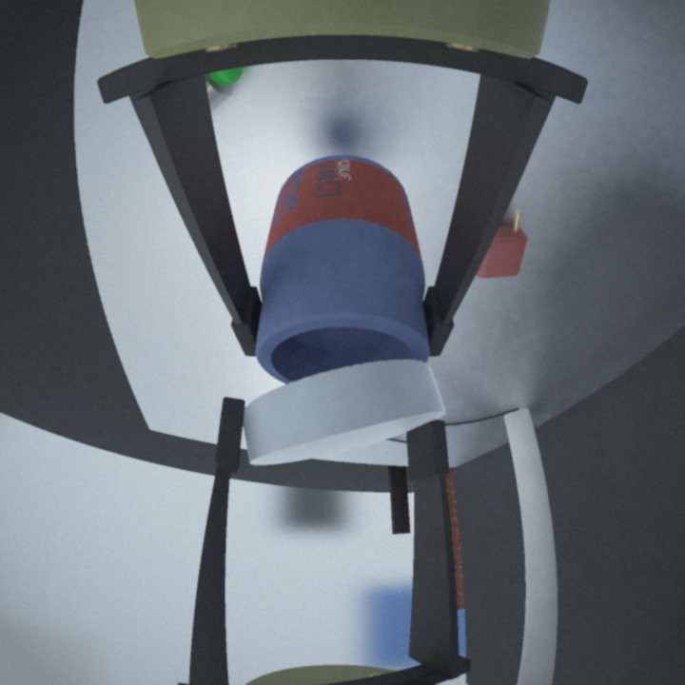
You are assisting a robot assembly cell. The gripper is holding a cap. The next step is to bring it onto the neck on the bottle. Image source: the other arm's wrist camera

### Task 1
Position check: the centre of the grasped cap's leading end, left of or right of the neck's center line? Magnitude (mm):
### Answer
left, 1.4 mm
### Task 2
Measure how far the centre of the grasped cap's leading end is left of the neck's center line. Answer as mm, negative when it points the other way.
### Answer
1.4
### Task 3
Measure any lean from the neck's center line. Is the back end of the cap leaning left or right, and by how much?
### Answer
Right, 14.3°
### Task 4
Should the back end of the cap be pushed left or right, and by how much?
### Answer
Left, 14.3°
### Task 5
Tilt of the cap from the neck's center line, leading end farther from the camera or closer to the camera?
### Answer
closer
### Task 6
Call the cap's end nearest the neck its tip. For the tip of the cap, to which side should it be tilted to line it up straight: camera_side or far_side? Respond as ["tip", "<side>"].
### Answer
["tip", "far_side"]
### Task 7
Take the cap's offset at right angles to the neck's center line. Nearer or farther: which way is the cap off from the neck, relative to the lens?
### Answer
Farther
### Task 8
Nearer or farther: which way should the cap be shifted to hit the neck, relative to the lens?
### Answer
Nearer
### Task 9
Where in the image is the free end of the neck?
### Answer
[342, 365]
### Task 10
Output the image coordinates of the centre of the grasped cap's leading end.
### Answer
[337, 399]
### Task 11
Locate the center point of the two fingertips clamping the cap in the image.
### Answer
[337, 419]
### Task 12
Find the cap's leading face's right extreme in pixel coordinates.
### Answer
[427, 375]
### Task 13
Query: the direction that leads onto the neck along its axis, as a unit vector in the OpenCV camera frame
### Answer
[0.00, -0.87, 0.49]
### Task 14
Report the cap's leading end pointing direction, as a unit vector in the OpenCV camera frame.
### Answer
[-0.25, -0.89, 0.38]
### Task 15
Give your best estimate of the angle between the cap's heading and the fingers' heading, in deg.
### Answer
15.6 degrees
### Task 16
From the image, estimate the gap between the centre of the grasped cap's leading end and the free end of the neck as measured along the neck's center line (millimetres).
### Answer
10.2 mm
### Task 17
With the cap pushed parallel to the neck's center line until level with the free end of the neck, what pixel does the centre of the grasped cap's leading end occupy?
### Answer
[338, 369]
